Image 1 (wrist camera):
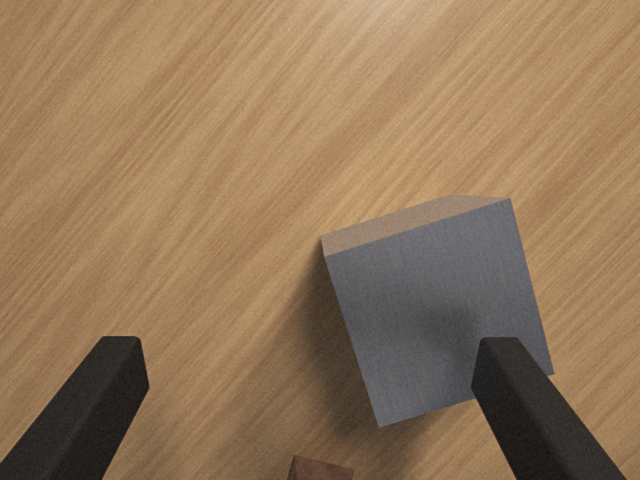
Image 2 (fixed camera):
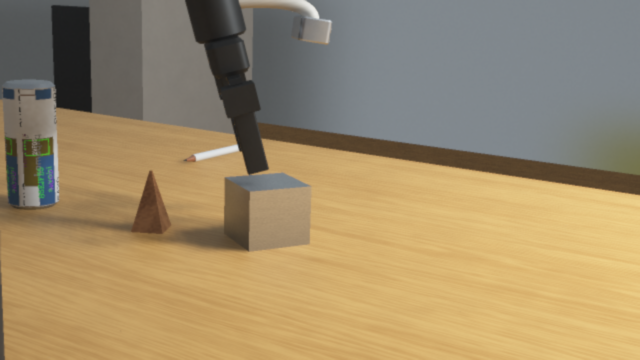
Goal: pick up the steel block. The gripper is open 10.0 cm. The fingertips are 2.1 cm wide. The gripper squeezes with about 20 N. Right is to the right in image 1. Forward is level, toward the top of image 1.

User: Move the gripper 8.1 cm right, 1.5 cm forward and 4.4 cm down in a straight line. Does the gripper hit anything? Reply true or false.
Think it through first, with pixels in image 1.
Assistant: Path of the gripper's tip: [311, 362] to [509, 281]
Height above the table: 7.0 cm to 2.7 cm
After 2.4 cm, a finger hits the steel block at [546, 360].
Answer: true
